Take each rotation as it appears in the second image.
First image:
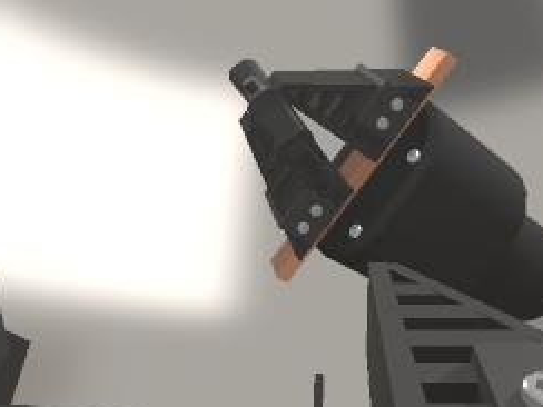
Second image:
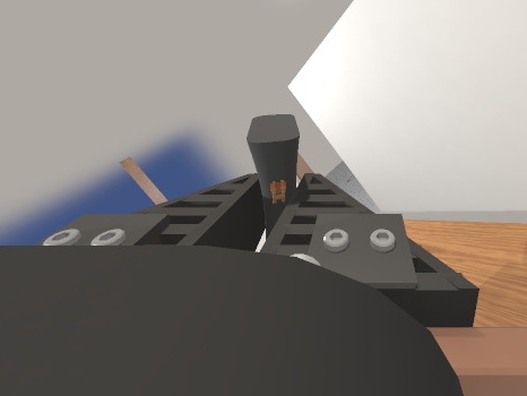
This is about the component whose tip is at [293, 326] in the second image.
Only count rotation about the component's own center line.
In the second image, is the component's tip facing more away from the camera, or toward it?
Away
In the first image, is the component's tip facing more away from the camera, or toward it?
Toward
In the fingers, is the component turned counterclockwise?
Yes
